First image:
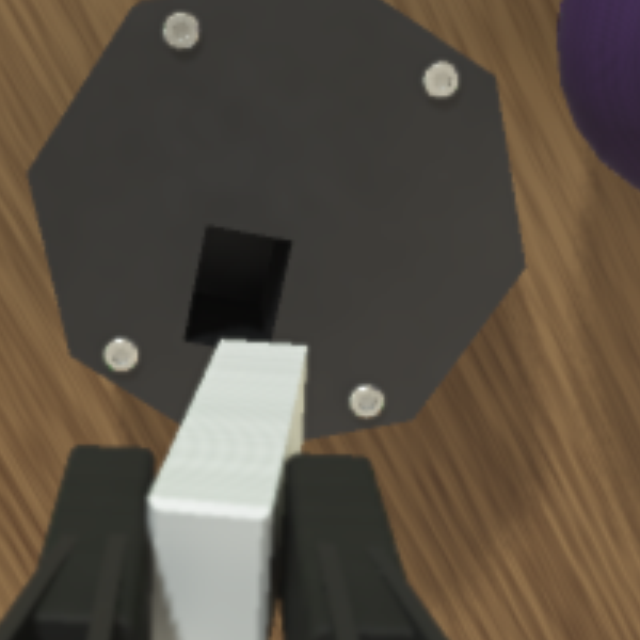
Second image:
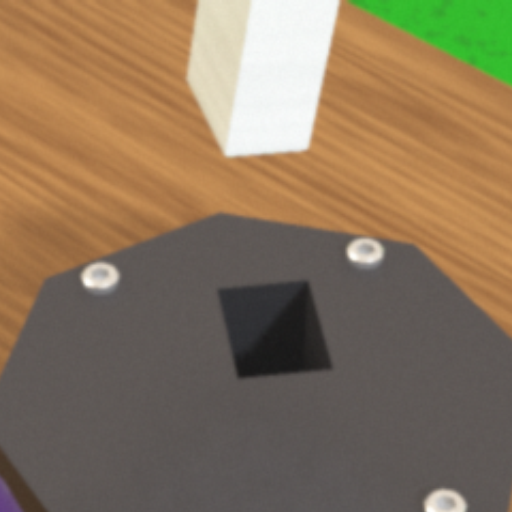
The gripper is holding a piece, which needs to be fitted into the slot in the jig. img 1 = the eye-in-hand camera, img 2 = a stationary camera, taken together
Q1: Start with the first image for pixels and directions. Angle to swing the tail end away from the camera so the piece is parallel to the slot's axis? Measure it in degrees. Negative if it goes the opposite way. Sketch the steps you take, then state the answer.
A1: Tip at (261, 402)
50 mm back along its center line: (221, 537)
If it were straight, that would be at (277, 551)
The difference has a component of 15.9 px toward the camera
At about 8.11 px/mm, that's 15.9 / 8.11 = 2.0 mm
Its tail end leans asin(2.0 / 50) = 2° that way, so its tip points away from the camera
=> 2
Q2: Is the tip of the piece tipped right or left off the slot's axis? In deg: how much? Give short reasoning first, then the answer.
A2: Tip at (261, 402)
50 mm back along its center line: (221, 537)
If it were straight, that would be at (277, 551)
The difference has a component of 54.3 px left
At about 8.76 px/mm, that's 54.3 / 8.76 = 6.2 mm
Its tail end leans asin(6.2 / 50) = 7° that way, so its tip points right
=> Right, 7°
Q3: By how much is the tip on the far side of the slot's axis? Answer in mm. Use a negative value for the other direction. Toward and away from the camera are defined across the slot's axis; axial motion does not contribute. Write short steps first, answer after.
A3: The first image: tip at (261, 402), slot at (237, 291)
The second image: tip at (245, 118), slot at (273, 328)
Let g be the gap along the axis, d the offset away from the first image's camera, and s the offset to the right in the first image
s ≈ 2.3 mm
In the first image it looks 16.9 mm out along the axis: 0.26 g + 0.97 d - 0.02 s = 16.9
In the second image it looks 31.0 mm out along the axis: 0.74 g + 0.59 d - 0.31 s = 31.0
Solving: g = 36.8 mm, d = 7.6 mm
=> 7.6
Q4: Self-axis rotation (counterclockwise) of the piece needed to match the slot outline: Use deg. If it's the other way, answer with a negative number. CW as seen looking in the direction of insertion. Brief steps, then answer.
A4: Across its tip, its midline runs from (224, 399) to (298, 405)
Matched to the slot, that would run from (225, 393) to (297, 410)
So it's rolled about 9° counterclockwise
=> -9
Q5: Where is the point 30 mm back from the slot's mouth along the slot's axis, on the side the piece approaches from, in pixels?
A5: (240, 341)
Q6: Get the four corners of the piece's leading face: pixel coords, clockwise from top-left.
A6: (227, 344), (300, 349), (295, 459), (222, 453)
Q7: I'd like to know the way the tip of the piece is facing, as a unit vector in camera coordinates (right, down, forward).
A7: [0.16, -0.19, 0.97]
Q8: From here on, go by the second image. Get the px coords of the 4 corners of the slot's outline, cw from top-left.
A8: (216, 288), (308, 280), (333, 369), (237, 379)
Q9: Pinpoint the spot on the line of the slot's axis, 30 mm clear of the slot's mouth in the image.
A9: (280, 179)
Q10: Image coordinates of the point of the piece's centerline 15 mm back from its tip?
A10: (261, 31)
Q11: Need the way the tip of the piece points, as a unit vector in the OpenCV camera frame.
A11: [-0.13, 0.65, 0.75]
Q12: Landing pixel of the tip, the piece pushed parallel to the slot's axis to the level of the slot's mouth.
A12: (240, 302)
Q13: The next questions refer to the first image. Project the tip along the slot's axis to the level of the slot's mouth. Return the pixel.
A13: (254, 332)
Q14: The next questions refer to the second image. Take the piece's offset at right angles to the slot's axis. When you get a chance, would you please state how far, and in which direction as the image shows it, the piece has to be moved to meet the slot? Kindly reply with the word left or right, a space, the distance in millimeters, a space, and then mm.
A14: right 5.6 mm
